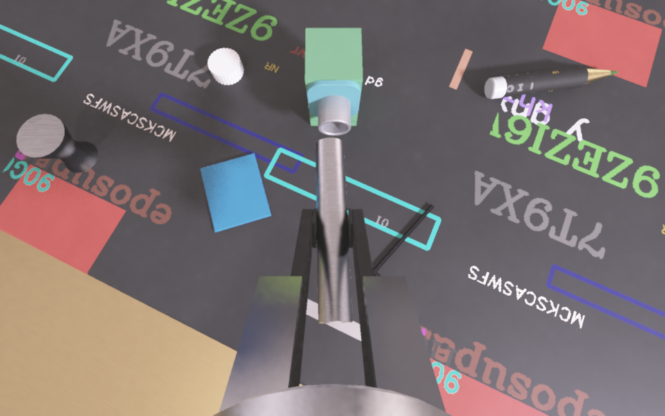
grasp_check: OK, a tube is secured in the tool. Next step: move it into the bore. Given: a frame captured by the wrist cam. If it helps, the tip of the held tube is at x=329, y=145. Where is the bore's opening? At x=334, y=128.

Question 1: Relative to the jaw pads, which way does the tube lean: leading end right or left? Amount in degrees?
2° left
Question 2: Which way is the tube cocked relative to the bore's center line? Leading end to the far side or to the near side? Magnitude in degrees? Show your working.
If it were straight, the tube would be seen about 66° from end-on
It's seen about 60° from end-on
Its tail end leans 66 - 60 = 6° to the near side, so its leading end points to the far side
Answer: 6° to the far side
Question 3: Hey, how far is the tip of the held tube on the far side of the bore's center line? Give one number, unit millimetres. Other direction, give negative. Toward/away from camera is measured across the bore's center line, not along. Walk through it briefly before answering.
Leading end at x=329, y=145, bore at x=334, y=128
Gap along the axis ≈ 25.8 mm
Pushed straight in, it lands at x=329, y=107
Its miss has a component of 21.4 px to the near side
Scale that way ≈ 0.74 px/mm
Offset = 21.4 / 0.74 = 28.9 mm
Answer: -28.9
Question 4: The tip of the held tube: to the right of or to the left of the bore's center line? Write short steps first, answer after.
Leading end at x=329, y=145, bore at x=334, y=128
Gap along the axis ≈ 25.8 mm
Pushed straight in, it lands at x=329, y=107
Its miss has a component of 4.7 px left
Scale that way ≈ 1.49 px/mm
Offset = 4.7 / 1.49 = 3.2 mm
Answer: Left
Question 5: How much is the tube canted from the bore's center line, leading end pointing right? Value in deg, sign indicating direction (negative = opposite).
-1
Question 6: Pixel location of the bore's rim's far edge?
x=334, y=134
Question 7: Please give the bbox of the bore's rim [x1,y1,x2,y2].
[321, 122, 347, 134]
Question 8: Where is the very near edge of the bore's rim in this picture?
x=334, y=122
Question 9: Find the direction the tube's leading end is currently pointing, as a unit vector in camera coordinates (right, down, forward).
[-0.03, -0.94, 0.33]
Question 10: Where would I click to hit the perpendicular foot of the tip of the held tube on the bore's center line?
x=334, y=162
